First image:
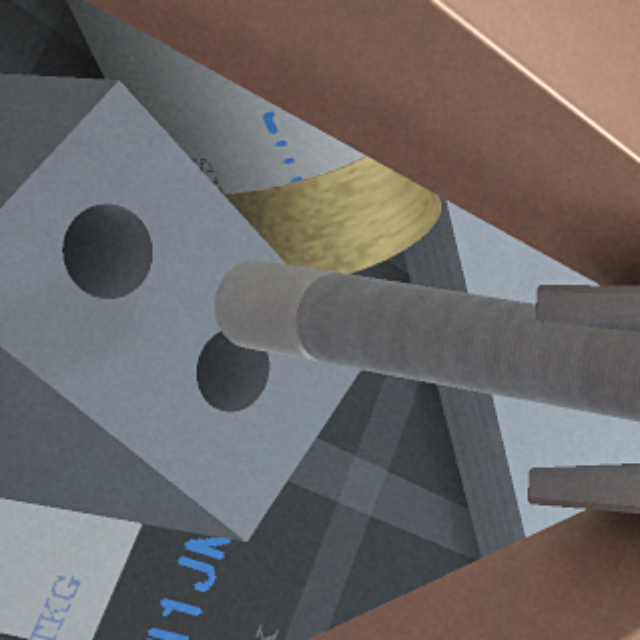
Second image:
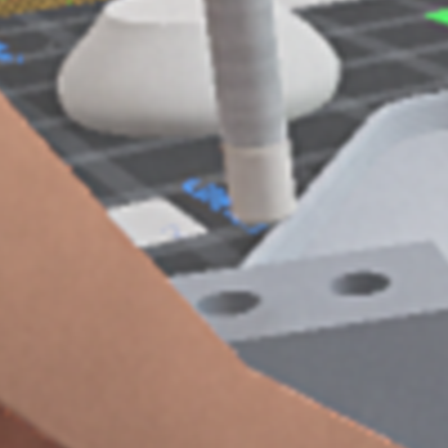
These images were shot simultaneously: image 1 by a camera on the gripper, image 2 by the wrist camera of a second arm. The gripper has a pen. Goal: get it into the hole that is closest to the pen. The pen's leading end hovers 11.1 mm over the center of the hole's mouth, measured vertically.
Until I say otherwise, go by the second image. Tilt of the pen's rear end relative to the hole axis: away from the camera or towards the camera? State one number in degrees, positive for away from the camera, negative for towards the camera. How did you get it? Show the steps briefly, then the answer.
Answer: If it were straight, the pen would be seen about 71° from end-on
It's seen about 68° from end-on
Its rear end leans 71 - 68 = 3° towards the camera, so its leading end points away from the camera
Answer: -3
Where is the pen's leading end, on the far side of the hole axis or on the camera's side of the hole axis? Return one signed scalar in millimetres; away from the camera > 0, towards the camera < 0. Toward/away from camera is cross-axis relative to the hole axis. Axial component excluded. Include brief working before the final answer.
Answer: The second image: leading end at [264, 216], hole at [228, 303]
The first image: leading end at [247, 302], hole at [109, 251]
Let g be the gap along the axis, d the offset away from the second image's camera, and s the offset to the right in the second image
s ≈ 6.2 mm
In the second image it looks 10.7 mm out along the axis: 0.93 g + 0.37 d - 0.01 s = 10.7
In the first image it looks 3.5 mm across the axis (down is positive): -0.73 d + 0.69 s = 3.5
Solving: g = 11.1 mm, d = 1.1 mm
Answer: 1.1
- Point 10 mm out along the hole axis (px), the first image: [191, 260]
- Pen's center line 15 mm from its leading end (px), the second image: [250, 104]
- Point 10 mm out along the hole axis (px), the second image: [218, 232]
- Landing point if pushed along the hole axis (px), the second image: [273, 295]
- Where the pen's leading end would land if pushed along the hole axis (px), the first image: [157, 292]
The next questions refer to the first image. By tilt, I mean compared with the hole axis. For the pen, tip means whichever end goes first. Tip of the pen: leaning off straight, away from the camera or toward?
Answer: Away
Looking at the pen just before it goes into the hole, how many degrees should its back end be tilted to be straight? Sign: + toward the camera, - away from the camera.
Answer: -2°
